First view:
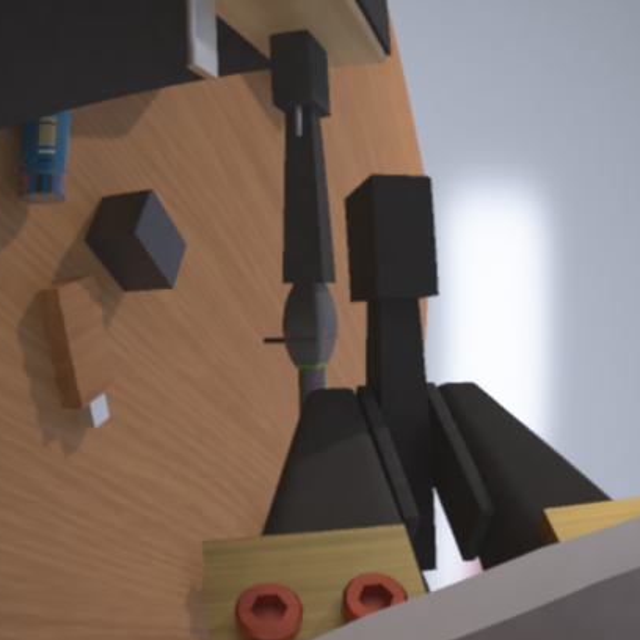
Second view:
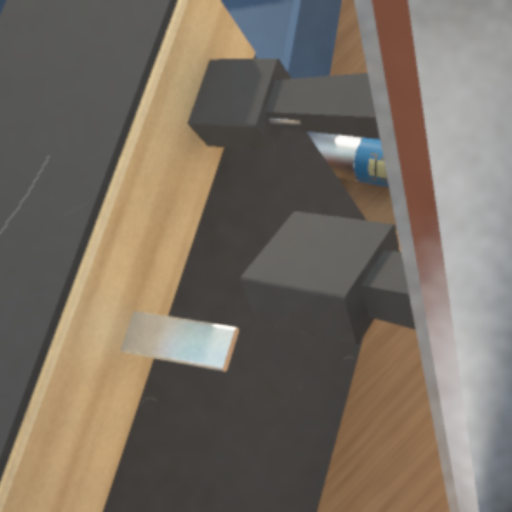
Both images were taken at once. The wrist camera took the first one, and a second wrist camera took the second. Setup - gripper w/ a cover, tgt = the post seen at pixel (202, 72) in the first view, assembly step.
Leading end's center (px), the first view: (384, 186)
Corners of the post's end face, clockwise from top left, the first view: (185, 66), (195, 64), (219, 79), (209, 81)
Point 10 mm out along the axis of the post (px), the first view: (205, 149)
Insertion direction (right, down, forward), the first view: [-0.04, -0.97, -0.24]
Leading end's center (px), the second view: (274, 266)
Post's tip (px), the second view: (230, 349)
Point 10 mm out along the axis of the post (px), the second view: (289, 359)
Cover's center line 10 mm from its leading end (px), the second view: (347, 278)
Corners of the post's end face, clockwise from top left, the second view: (235, 326), (239, 329), (226, 372), (222, 369)
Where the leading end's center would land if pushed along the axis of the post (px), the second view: (171, 254)
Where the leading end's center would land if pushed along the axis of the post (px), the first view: (377, 67)
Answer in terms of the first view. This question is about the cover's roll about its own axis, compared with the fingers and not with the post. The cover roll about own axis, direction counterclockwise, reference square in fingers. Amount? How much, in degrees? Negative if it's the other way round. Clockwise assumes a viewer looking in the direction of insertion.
0.0
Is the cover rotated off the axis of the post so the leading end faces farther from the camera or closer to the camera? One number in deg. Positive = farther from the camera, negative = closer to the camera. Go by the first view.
+4.0
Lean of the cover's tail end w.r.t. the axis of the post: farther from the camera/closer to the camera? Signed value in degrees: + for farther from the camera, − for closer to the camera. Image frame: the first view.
-4.0
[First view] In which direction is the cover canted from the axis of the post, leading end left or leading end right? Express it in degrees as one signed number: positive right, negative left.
-1.1
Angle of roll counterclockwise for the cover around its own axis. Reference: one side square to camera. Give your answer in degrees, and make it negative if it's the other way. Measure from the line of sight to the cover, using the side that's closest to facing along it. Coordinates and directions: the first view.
-17.2
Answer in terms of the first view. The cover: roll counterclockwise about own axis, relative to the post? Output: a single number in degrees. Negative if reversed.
-26.2
